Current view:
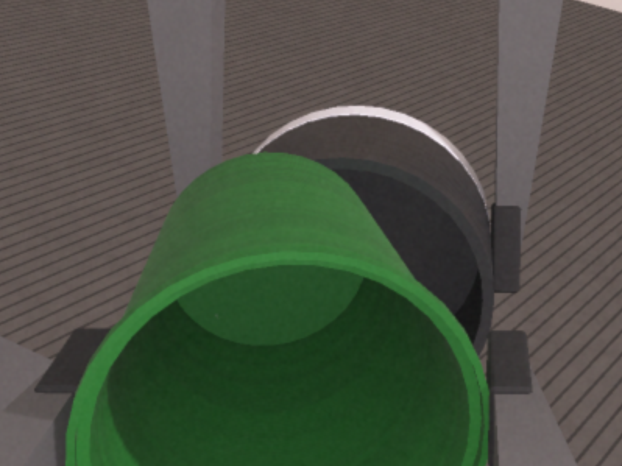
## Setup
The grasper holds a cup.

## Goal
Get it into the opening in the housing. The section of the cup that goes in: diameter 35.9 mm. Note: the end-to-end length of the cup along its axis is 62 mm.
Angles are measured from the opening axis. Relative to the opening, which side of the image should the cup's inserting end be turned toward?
Right
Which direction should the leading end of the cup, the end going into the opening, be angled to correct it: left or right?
right
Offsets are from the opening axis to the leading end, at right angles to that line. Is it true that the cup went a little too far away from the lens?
No
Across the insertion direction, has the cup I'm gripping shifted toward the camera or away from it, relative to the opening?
It has shifted toward the camera.
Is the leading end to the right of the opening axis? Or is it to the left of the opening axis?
left
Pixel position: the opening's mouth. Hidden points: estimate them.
[344, 299]
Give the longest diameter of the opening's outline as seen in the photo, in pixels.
278
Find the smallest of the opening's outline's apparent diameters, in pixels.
251
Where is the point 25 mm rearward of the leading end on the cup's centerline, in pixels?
[274, 315]
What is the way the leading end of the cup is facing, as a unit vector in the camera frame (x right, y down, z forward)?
[-0.23, -0.29, 0.93]
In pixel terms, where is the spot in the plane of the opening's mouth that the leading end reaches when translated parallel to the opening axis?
[271, 244]
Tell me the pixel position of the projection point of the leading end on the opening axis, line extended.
[342, 308]
